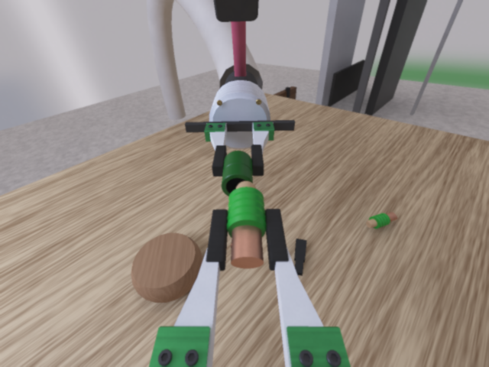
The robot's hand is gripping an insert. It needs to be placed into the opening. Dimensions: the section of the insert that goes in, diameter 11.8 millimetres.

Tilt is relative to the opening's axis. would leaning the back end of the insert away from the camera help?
no

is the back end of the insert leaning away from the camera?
yes

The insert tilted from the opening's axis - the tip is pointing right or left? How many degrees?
left, 0.3 degrees

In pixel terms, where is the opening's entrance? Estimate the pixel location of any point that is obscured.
x=237, y=187

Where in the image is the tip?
x=246, y=187

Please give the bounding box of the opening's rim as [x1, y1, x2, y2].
[225, 178, 248, 195]

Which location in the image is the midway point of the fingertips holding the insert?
x=246, y=214

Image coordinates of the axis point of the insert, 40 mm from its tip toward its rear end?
x=246, y=247

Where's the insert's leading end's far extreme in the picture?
x=245, y=193

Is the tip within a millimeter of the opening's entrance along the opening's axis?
yes

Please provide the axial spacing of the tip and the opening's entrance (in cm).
0.04 cm

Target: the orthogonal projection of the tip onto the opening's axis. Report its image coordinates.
x=237, y=187

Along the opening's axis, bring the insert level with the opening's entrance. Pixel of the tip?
x=246, y=187
